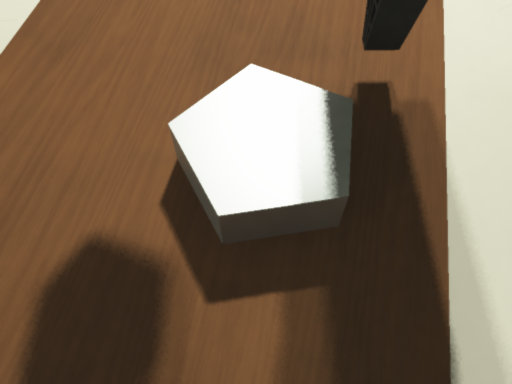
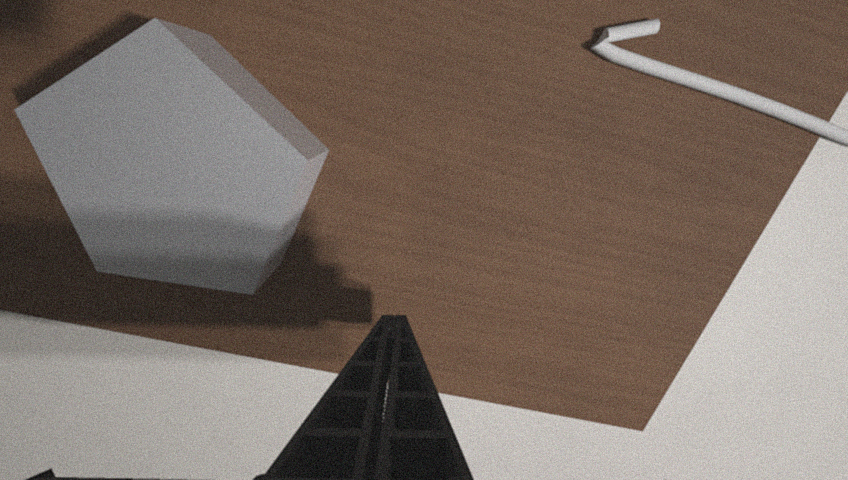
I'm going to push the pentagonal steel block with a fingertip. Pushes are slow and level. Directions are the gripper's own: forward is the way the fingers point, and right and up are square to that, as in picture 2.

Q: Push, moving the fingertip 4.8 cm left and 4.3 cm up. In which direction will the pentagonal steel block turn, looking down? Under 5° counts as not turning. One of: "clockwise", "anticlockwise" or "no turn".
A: no turn

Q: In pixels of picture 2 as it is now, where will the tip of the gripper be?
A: (252, 226)

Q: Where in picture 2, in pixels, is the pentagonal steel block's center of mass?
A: (193, 173)
